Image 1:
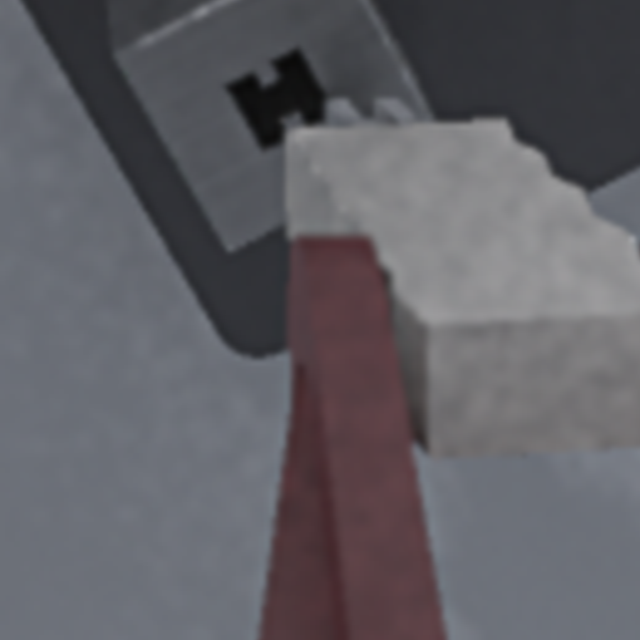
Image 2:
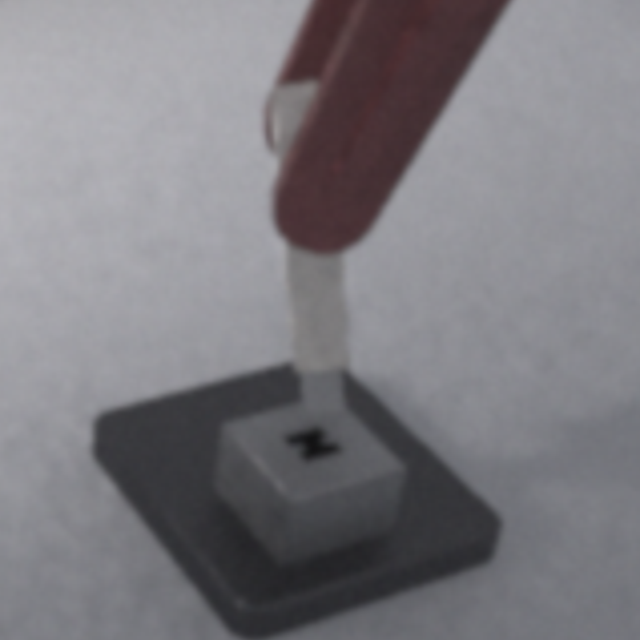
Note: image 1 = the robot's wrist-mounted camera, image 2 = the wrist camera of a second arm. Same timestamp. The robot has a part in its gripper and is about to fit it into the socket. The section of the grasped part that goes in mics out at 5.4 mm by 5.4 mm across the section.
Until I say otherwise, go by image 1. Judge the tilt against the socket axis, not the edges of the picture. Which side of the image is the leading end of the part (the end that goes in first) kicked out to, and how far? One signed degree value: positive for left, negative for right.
6°
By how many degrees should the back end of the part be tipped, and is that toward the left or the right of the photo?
6°, toward the left.
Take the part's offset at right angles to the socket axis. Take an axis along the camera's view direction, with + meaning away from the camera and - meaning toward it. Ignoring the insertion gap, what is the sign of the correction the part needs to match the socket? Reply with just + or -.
-
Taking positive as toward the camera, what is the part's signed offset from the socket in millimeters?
-3.2 mm
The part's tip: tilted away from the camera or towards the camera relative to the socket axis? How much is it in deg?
away, 10°
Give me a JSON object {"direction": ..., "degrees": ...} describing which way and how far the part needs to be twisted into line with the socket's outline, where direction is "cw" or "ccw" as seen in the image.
{"direction": "ccw", "degrees": 28}
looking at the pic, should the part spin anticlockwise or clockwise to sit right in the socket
anticlockwise
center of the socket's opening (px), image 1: (281, 100)
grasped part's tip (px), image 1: (361, 134)
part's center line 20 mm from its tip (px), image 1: (432, 221)
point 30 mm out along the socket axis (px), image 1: (349, 325)
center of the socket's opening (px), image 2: (313, 443)
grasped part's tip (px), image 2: (323, 405)
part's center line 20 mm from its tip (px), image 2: (314, 283)
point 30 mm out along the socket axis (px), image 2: (344, 262)
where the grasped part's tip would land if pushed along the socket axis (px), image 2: (320, 420)
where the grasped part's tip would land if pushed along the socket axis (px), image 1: (354, 117)
